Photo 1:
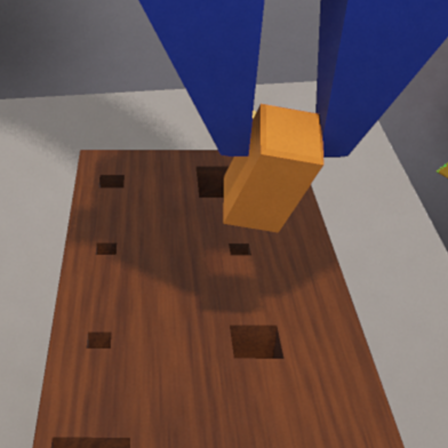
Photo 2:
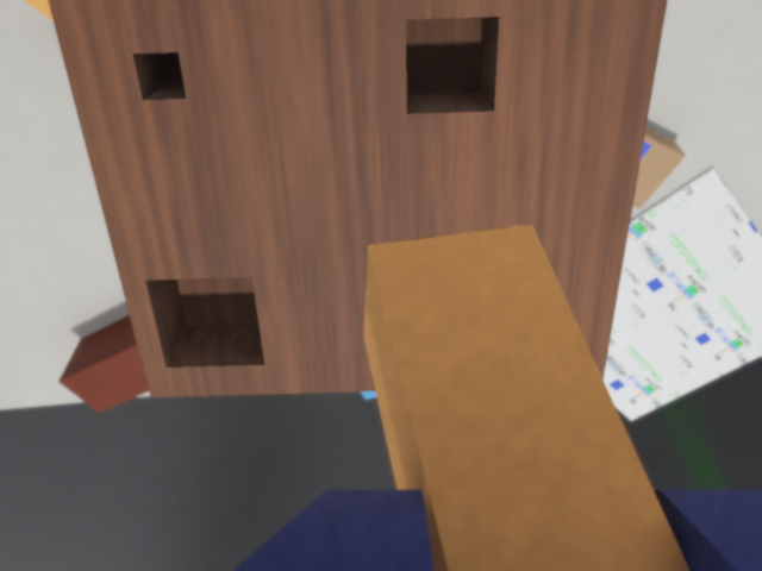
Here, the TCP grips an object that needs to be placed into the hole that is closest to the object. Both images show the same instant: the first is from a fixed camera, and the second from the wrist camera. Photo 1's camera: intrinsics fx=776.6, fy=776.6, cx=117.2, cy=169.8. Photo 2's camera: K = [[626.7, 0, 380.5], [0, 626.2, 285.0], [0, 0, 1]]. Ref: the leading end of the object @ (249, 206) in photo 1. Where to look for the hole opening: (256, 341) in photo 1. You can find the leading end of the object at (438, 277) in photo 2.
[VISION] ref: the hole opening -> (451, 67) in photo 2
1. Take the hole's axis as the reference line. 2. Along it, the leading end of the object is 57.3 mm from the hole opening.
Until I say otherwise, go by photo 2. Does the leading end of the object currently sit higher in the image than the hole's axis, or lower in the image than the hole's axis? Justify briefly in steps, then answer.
Leading end at (438, 277), hole at (451, 67)
Gap along the axis ≈ 57.3 mm
Pushed straight in, it lands at (411, 128)
Its miss has a component of 61.5 px toward the bottom of the picture
Scale that way ≈ 5.87 px/mm
Offset = 61.5 / 5.87 = 10.5 mm
=> Lower
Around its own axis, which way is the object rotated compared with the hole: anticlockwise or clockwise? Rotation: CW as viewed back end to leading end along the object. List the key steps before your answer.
Across its leading end, its midline runs from (373, 286) to (501, 268)
Matched to the hole, that would run from (373, 287) to (501, 267)
So it's rolled about 2° clockwise
=> Clockwise
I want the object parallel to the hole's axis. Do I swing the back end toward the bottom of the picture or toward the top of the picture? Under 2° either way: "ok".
Up
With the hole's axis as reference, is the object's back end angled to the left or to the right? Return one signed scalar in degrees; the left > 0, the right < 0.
-11
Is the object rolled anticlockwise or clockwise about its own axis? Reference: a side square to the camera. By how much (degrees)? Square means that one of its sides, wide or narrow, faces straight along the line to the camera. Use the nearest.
Clockwise, 17°
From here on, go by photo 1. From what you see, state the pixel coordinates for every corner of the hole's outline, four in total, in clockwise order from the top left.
(229, 325), (276, 325), (284, 358), (234, 358)
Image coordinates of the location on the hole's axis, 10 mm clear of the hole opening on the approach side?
(258, 317)
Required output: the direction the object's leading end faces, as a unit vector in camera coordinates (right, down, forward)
[-0.15, 0.54, 0.83]
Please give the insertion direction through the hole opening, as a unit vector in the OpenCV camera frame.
[0.02, 0.87, 0.50]
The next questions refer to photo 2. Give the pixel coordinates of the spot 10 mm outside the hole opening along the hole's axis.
(457, 77)
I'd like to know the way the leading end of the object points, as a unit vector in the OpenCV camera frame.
[-0.20, -0.80, 0.57]
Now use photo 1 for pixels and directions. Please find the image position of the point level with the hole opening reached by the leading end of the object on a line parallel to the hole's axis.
(237, 364)
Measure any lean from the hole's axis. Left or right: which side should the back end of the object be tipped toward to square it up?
Left
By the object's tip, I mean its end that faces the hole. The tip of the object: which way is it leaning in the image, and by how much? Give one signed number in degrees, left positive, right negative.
15°
